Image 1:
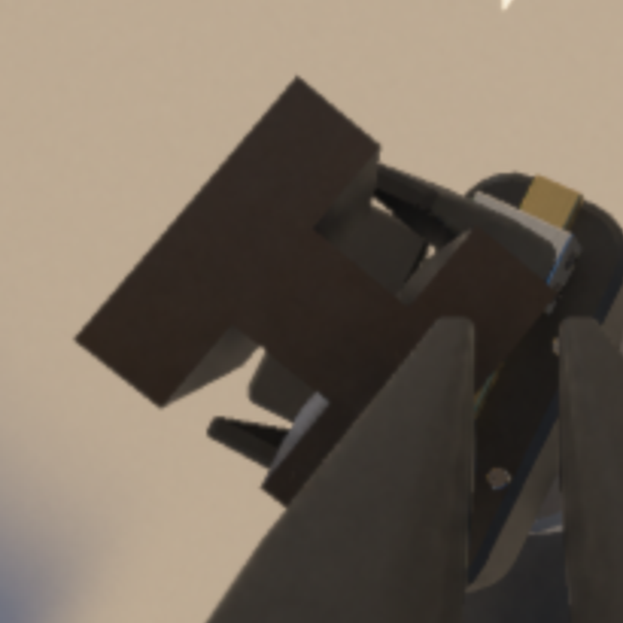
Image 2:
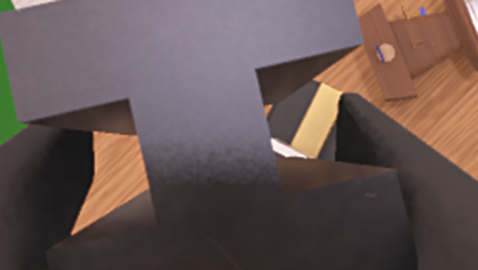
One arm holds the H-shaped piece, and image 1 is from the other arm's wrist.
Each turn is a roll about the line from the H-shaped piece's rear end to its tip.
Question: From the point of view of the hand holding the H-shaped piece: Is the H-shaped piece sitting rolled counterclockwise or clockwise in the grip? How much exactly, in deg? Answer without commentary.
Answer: Counterclockwise, 13°
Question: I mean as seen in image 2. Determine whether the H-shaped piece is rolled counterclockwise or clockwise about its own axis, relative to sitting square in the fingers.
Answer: Counterclockwise
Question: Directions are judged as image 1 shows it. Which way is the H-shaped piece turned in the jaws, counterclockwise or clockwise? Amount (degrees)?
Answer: Clockwise, 13°
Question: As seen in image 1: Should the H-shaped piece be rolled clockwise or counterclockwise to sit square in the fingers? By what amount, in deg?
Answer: Counterclockwise, 13°
